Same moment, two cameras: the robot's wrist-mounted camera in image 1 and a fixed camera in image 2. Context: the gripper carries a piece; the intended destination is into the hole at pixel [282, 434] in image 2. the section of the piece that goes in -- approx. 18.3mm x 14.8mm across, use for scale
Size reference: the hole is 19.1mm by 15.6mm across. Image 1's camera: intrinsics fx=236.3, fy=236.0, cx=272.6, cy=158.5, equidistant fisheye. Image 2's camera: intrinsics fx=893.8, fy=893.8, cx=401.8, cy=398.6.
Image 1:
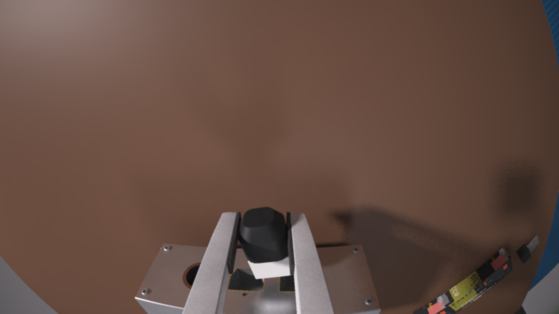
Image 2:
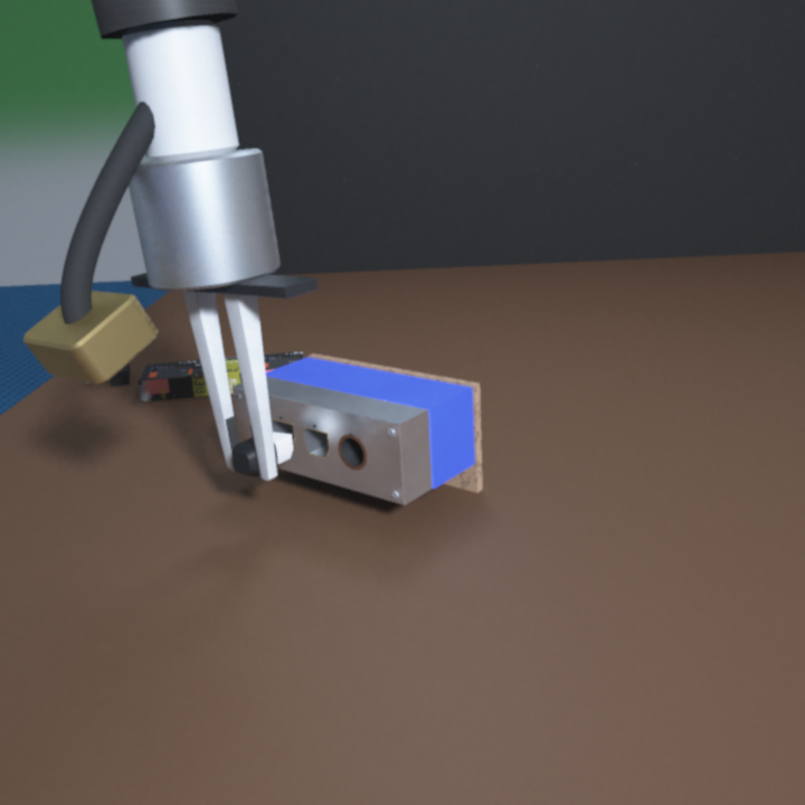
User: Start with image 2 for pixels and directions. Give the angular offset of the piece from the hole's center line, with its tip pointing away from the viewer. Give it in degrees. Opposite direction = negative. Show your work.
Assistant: If it were straight, the piece would be seen about 51° from end-on
It's seen about 43° from end-on
Its rear end leans 51 - 43 = 8° toward the viewer, so its tip points away from the viewer
So: 8
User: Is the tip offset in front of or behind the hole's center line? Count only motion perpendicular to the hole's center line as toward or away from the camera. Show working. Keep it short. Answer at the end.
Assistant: Image 2: tip at (280, 444), hole at (282, 434)
Image 1: tip at (274, 265), hole at (297, 279)
Let g be the gap along the axis, d the offset away from image 2's camera, and s the offset downward in image 2
s ≈ 5.3 mm
In image 2 it looks 3.6 mm out along the axis: 0.77 g + 0.63 d = 3.6
In image 1 it looks -11.8 mm across the axis (right is positive): 0.88 d - 0.48 s = -11.8
Solving: g = 13.3 mm, d = -10.5 mm
So: In front
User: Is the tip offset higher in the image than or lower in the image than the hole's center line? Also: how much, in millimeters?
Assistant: Lower, 5.3 mm
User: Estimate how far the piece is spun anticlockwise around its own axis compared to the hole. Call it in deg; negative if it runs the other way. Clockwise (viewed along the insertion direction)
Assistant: 3
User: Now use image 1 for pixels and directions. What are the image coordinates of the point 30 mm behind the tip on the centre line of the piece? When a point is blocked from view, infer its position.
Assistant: (260, 225)
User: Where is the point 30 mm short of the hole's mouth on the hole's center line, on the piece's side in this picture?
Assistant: (297, 242)
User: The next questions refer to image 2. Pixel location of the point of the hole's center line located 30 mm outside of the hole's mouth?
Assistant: (245, 450)
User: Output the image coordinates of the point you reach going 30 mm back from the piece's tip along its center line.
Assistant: (246, 460)
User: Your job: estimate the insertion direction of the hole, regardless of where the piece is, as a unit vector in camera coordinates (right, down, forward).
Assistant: [0.61, -0.29, 0.73]
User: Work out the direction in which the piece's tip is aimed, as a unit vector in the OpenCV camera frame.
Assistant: [0.52, -0.25, 0.82]
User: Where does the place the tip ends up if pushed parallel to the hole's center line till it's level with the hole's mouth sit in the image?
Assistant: (296, 437)
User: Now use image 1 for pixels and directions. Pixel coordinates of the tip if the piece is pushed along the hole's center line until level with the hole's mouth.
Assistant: (275, 280)
